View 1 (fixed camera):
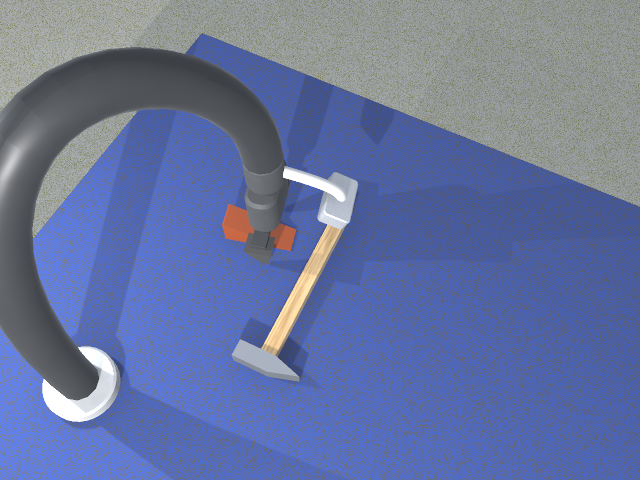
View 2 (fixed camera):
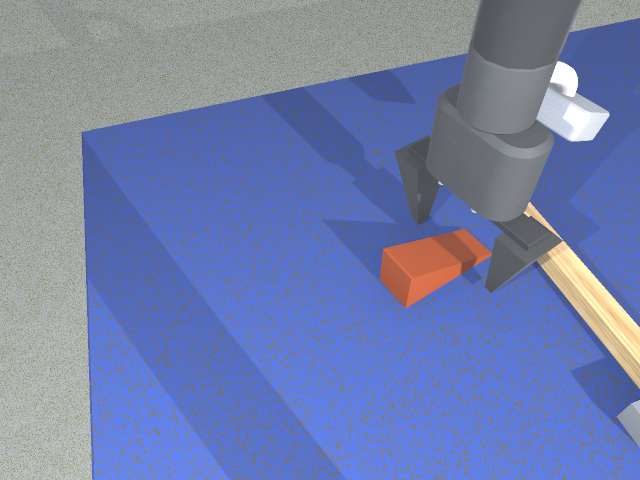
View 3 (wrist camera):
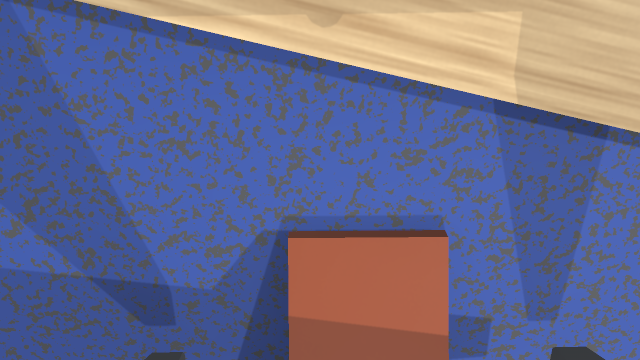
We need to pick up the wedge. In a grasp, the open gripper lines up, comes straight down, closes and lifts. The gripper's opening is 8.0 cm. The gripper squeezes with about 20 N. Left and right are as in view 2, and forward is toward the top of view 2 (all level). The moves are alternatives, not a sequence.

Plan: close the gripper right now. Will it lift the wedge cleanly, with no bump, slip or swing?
Yes.

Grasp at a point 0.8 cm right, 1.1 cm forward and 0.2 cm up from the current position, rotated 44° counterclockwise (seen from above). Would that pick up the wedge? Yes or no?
No

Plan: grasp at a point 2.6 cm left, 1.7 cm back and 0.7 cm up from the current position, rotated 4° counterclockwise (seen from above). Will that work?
Yes.
